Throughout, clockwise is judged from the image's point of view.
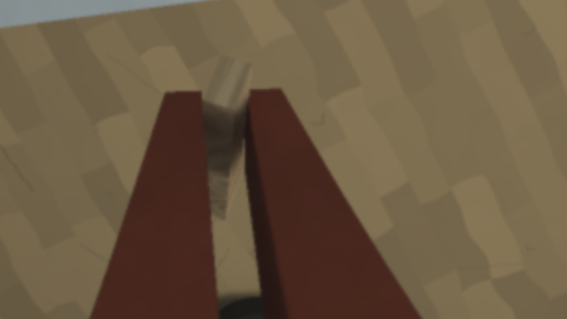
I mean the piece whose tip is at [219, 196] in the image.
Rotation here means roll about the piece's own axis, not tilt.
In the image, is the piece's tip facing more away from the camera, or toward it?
Away

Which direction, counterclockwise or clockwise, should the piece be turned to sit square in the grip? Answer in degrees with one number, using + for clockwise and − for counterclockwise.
-22
